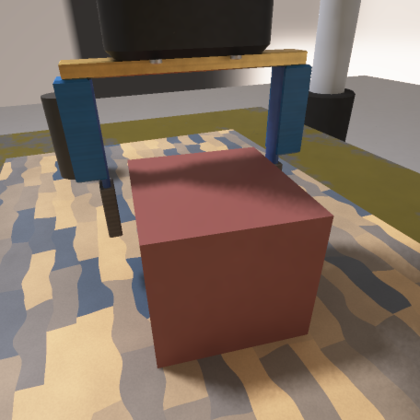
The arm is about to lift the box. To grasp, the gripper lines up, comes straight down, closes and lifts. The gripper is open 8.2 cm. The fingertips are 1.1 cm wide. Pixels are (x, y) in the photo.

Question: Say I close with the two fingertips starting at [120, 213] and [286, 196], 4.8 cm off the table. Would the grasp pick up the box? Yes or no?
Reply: Yes
